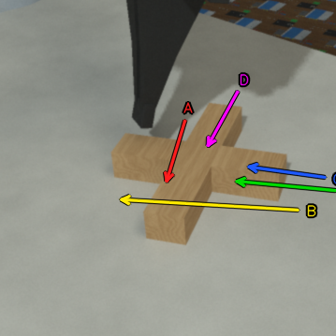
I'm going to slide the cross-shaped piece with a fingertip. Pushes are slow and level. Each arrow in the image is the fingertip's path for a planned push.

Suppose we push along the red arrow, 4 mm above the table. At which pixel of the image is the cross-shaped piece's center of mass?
(198, 166)

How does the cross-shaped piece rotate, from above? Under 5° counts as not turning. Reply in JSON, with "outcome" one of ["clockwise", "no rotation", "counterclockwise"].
{"outcome": "counterclockwise"}
